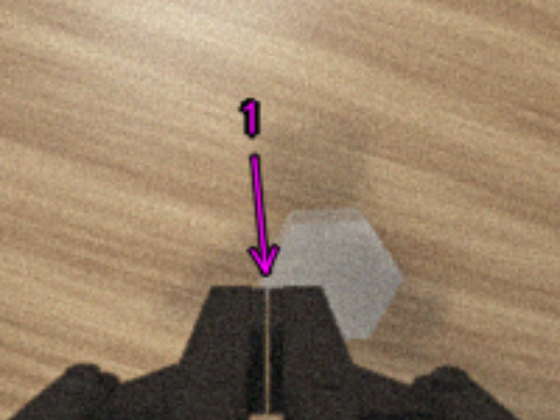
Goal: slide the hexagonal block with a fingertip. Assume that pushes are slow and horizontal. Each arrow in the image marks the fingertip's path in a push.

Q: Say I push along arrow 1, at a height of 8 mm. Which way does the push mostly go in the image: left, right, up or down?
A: down

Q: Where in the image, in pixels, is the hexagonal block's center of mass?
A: (329, 274)

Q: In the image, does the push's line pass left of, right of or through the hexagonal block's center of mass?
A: Left of it

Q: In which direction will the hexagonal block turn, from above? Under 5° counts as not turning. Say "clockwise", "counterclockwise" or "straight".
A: counterclockwise
